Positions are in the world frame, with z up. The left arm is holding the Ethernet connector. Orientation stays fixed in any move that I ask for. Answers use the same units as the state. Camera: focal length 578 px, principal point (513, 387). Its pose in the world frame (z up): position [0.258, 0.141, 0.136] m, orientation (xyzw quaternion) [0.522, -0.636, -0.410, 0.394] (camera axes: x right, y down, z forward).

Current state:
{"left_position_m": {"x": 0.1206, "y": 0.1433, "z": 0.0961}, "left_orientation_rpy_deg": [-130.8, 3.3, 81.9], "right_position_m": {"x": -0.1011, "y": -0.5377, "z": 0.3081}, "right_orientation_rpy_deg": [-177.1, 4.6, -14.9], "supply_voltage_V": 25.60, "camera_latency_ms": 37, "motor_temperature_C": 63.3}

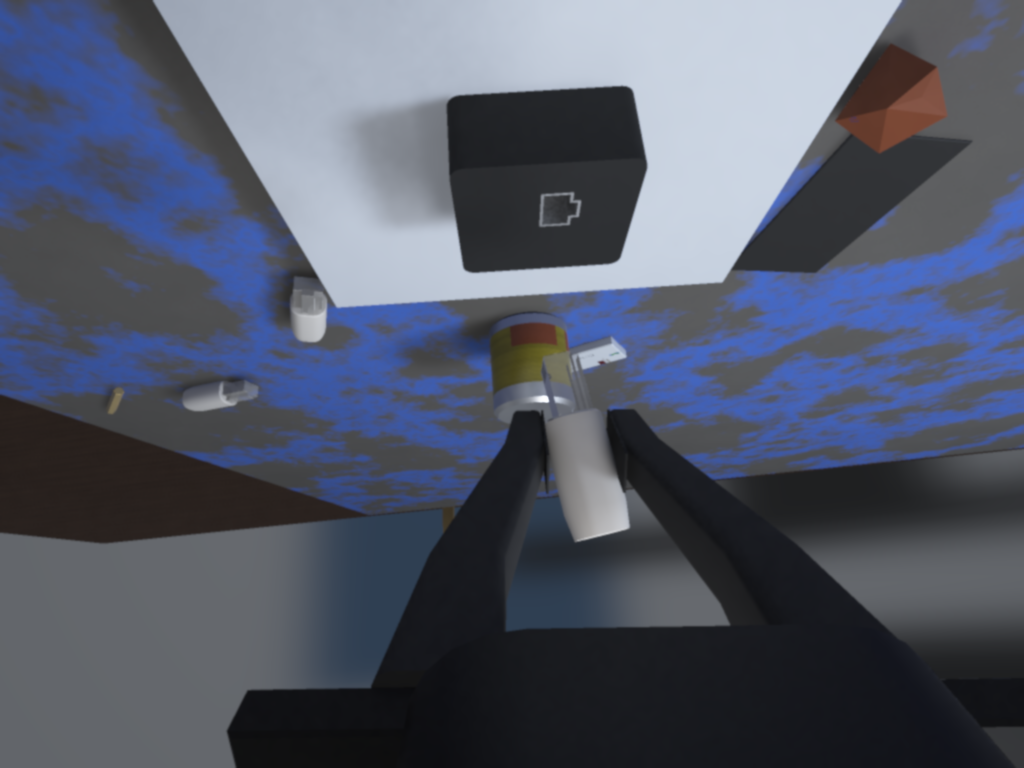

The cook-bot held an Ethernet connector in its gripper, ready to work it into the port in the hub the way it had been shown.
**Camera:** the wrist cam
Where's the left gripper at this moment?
{"x": 0.1206, "y": 0.1433, "z": 0.0961}

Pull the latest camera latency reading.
37 ms

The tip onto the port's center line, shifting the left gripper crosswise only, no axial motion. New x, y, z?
{"x": 0.1207, "y": 0.1387, "z": 0.0961}

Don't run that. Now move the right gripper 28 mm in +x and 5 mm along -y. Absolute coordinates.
{"x": -0.0731, "y": -0.5427, "z": 0.3081}
